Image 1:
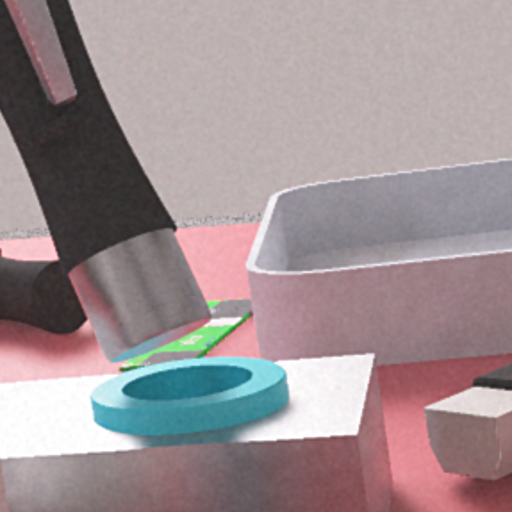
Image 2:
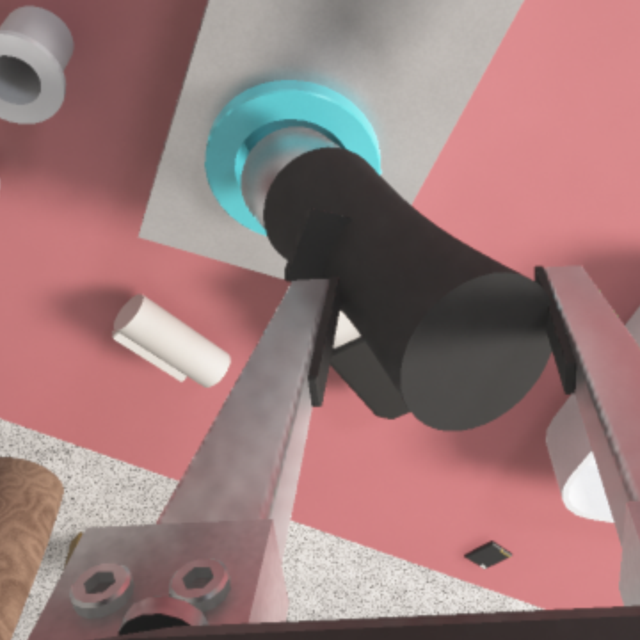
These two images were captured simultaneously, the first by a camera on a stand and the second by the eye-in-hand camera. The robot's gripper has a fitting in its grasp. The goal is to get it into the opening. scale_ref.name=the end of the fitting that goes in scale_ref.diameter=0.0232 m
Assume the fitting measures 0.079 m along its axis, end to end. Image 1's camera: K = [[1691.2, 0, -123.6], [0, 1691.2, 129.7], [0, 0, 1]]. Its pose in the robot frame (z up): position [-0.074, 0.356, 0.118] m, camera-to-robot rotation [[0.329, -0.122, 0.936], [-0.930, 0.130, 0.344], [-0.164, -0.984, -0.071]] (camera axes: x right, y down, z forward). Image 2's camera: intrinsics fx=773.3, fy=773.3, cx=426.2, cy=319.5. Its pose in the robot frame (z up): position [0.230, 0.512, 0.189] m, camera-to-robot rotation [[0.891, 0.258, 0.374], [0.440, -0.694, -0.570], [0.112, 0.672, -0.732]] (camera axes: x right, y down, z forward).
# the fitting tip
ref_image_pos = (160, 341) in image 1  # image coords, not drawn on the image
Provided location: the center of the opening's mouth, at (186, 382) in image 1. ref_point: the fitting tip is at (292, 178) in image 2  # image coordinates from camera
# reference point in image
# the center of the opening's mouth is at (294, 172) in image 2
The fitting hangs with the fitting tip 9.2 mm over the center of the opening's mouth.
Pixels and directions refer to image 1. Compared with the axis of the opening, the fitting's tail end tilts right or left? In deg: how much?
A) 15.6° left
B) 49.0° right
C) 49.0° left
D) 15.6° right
A

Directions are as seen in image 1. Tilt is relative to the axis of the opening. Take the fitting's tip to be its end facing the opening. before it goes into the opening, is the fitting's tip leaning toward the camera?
yes

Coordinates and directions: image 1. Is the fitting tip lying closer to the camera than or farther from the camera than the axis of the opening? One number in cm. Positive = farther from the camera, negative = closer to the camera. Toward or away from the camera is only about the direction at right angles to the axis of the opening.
-0.10

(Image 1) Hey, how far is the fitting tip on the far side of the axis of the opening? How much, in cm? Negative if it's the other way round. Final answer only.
-0.10

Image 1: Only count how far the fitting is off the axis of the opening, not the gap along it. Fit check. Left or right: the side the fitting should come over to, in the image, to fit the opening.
Right

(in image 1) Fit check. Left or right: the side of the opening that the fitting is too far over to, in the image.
Left
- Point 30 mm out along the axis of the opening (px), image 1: (164, 236)
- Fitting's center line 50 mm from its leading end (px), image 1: (61, 122)
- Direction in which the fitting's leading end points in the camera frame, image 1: [0.37, 0.89, -0.28]
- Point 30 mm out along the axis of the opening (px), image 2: (292, 251)
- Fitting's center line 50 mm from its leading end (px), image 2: (392, 272)
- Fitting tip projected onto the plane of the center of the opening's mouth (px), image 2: (292, 156)
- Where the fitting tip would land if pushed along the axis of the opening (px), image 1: (167, 385)
